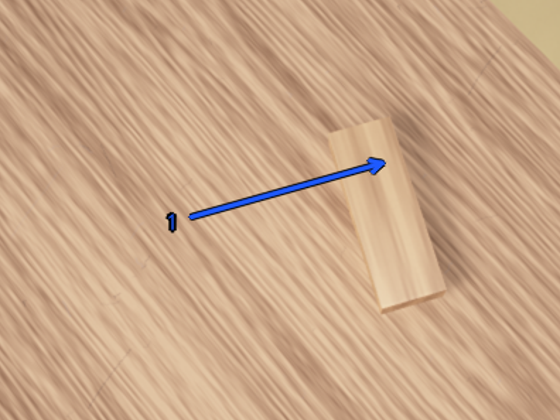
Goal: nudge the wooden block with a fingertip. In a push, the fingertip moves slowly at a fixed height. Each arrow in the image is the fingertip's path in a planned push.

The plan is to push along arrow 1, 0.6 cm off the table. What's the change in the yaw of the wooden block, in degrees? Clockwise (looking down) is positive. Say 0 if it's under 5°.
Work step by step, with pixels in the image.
The push goes from (191, 216) to (382, 163).
In the image, it goes mostly right.
The center of mass is at (385, 214).
The push's line passes above the center of mass.
Pushing right, above the center of mass, turns it clockwise.
Answer: 33
